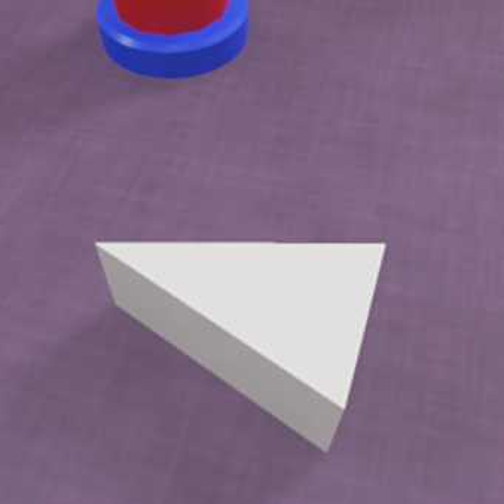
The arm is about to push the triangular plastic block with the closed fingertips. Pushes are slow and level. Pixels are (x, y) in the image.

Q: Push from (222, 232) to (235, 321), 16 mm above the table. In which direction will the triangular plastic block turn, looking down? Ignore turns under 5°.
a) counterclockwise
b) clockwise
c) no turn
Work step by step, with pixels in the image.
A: In the image, it goes mostly down.
The center of mass is at (268, 323). Projected to the push's height, it's at (267, 330).
The push's line passes left of the center of mass.
Pushing down, left of the center of mass, turns it counterclockwise.
Answer: a
